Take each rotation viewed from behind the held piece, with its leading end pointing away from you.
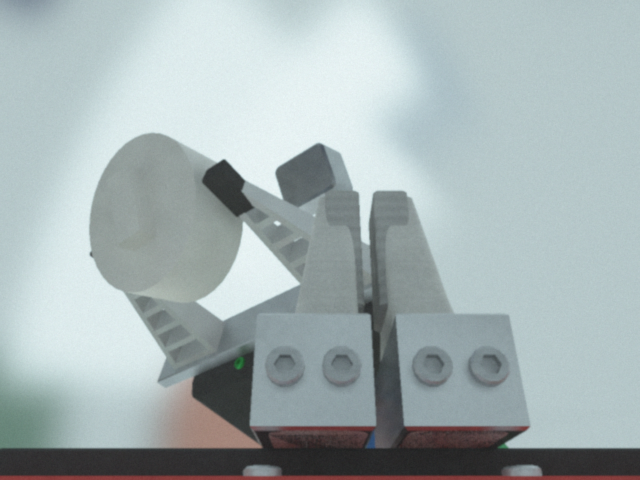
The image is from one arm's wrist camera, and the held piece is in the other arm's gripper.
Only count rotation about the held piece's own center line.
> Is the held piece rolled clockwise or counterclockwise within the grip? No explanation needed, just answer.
clockwise

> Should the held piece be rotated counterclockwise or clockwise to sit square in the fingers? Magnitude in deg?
counterclockwise, 5 deg

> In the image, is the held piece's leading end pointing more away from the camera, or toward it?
toward
